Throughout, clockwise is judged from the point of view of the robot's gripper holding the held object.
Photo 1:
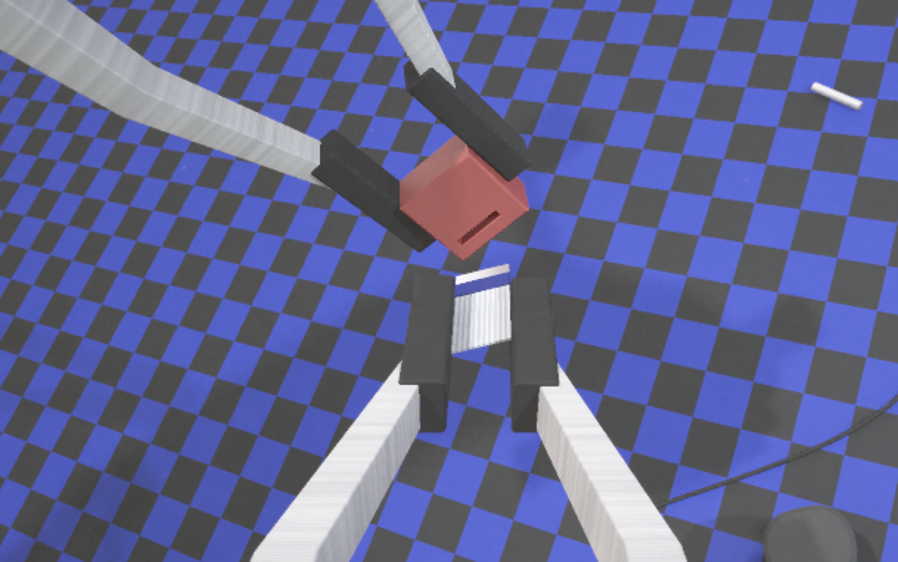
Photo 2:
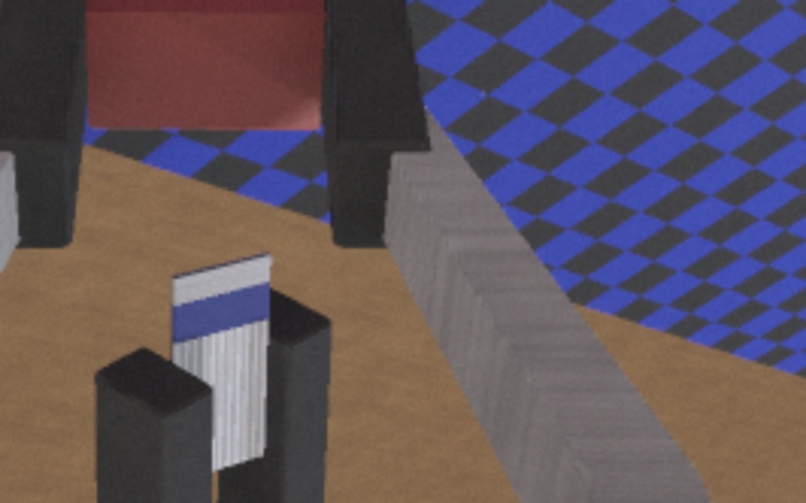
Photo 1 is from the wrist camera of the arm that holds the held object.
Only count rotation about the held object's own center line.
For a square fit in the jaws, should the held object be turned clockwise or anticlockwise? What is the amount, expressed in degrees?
clockwise, 18°
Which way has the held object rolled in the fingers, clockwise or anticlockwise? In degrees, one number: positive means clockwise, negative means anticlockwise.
-18
